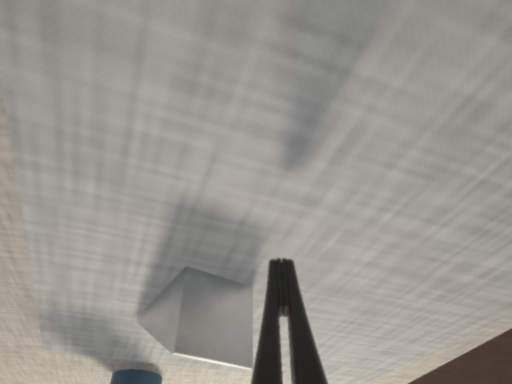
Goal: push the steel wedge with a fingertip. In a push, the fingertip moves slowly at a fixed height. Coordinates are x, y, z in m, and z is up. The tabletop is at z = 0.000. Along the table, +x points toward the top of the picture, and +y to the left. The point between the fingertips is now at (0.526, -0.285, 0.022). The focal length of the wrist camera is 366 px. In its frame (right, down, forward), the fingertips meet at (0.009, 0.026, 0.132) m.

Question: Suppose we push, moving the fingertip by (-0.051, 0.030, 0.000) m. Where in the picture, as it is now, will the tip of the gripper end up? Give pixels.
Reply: (211, 323)

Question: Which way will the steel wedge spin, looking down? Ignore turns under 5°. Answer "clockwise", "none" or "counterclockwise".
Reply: none
